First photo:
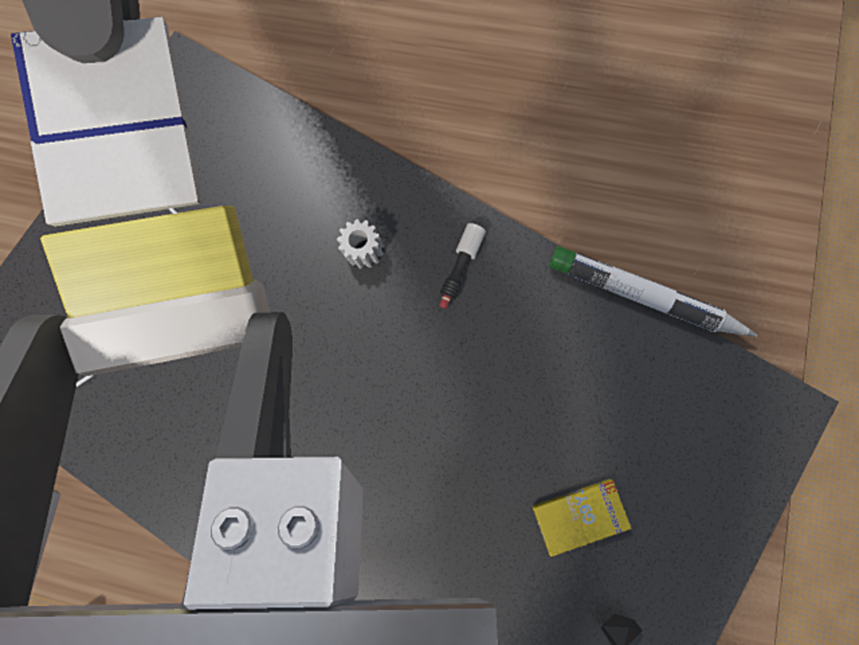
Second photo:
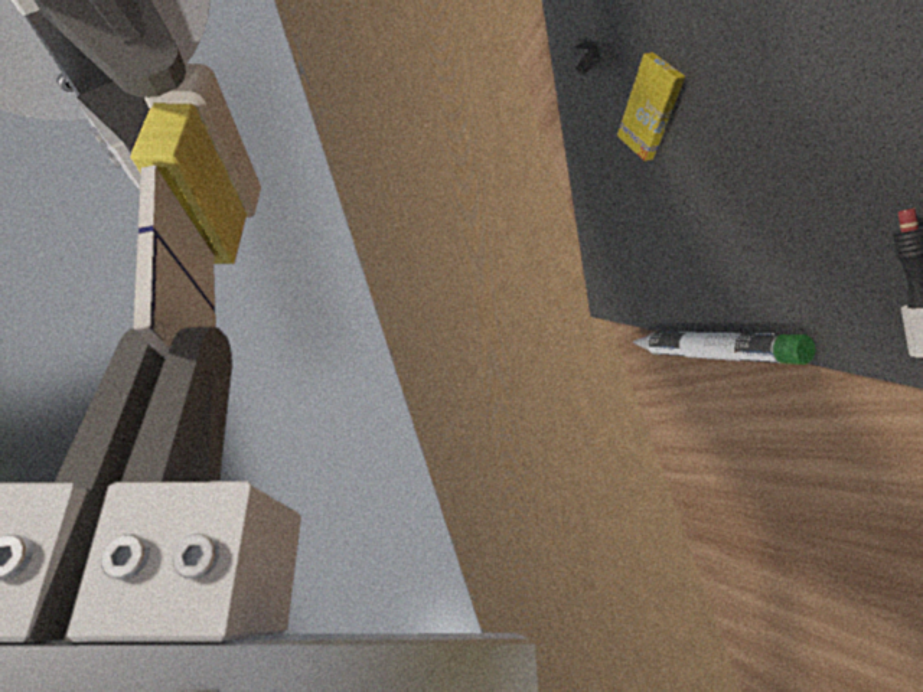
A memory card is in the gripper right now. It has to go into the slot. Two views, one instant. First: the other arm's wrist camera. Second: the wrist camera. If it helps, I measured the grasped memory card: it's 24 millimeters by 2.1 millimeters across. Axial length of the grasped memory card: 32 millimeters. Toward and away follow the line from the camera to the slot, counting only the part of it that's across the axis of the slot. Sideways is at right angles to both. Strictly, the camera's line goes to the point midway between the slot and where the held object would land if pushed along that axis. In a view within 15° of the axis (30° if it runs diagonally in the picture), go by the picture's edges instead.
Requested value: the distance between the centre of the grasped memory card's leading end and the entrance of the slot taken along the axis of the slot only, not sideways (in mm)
1.4 mm
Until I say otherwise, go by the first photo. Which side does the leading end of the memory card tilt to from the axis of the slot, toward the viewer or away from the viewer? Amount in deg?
Toward, 13°
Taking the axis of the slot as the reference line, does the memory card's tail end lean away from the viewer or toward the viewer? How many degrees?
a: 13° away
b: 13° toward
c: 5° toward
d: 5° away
a
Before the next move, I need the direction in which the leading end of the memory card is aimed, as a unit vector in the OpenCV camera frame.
[0.19, 0.98, 0.00]
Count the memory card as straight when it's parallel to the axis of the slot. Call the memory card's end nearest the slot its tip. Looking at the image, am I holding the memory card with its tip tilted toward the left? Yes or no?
Yes
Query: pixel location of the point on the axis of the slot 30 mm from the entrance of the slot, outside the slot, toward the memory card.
(84, 27)
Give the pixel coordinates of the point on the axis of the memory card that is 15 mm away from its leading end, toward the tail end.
(109, 126)
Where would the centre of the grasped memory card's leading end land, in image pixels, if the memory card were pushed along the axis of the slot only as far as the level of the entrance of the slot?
(128, 222)
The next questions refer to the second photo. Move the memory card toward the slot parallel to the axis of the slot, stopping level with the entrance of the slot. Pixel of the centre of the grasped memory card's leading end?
(183, 210)
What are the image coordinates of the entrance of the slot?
(188, 218)
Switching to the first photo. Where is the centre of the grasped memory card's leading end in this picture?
(126, 213)
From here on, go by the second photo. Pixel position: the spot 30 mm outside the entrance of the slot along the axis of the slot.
(143, 358)
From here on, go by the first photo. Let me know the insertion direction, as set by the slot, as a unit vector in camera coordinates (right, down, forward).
[0.16, 0.96, 0.24]
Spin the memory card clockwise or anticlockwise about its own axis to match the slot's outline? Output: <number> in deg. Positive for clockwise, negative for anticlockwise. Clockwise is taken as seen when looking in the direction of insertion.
1
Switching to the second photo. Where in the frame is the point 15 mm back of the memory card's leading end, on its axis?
(181, 280)
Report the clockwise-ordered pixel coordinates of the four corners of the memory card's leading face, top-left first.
(141, 167), (154, 165), (213, 255), (203, 257)
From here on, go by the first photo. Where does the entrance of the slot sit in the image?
(142, 220)
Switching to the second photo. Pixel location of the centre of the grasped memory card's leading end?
(181, 215)
